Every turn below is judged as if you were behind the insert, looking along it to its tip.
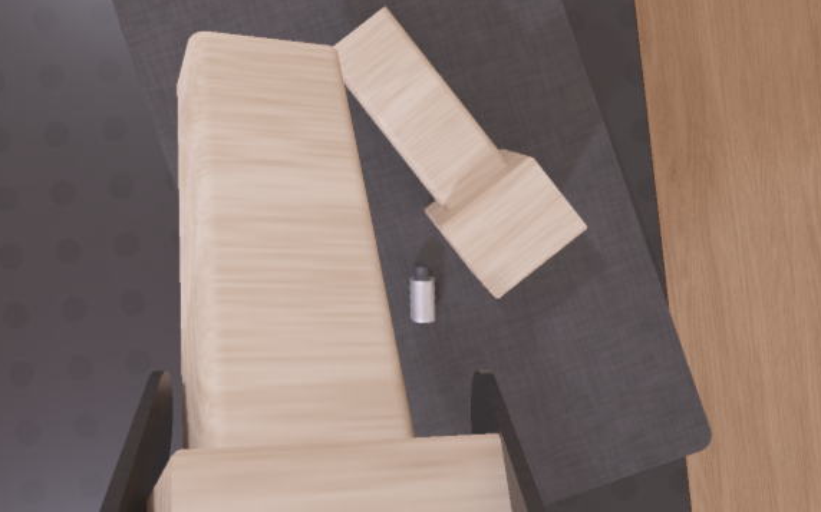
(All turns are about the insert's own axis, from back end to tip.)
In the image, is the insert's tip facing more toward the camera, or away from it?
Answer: away
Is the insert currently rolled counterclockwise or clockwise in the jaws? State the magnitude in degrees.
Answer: clockwise, 18°
